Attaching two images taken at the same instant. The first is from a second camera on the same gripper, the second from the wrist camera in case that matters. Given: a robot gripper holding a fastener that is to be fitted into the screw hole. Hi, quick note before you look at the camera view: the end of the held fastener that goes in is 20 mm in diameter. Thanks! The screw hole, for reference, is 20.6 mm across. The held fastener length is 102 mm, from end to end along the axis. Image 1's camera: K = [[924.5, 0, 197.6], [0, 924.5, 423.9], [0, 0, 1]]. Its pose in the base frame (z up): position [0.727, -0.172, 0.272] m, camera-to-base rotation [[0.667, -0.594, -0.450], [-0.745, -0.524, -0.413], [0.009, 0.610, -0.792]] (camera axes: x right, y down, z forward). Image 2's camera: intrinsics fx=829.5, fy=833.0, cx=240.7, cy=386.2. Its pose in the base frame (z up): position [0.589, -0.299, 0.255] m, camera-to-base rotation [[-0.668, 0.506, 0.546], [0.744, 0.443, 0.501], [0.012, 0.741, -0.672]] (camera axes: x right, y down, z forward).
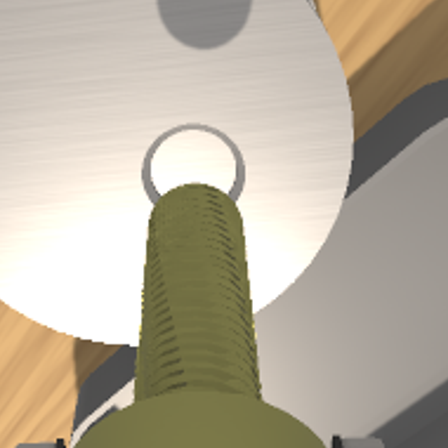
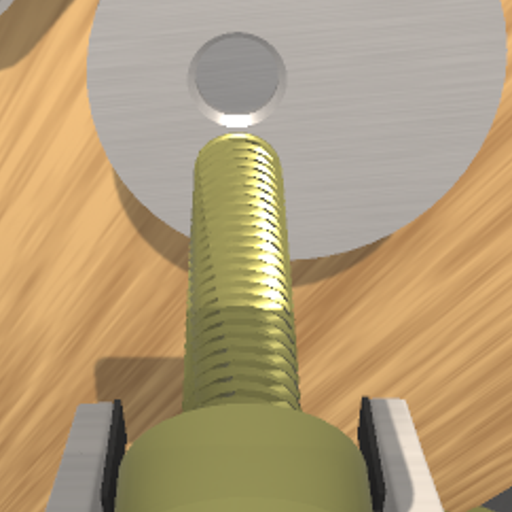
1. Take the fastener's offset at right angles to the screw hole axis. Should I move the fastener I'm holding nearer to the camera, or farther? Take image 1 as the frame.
I should move it farther.
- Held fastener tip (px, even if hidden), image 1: (195, 226)
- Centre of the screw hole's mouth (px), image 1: (193, 175)
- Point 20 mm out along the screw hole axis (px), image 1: (194, 211)
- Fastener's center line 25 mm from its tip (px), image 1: (196, 286)
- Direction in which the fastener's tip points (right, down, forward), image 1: [-0.01, -0.61, 0.79]
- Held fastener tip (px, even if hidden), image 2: (237, 170)
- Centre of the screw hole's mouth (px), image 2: (237, 81)
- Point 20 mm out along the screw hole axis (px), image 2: (237, 124)
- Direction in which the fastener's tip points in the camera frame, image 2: [-0.01, -0.74, 0.67]
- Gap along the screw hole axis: 33.7 mm
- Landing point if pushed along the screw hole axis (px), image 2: (236, 93)
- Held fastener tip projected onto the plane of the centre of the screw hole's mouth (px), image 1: (194, 163)
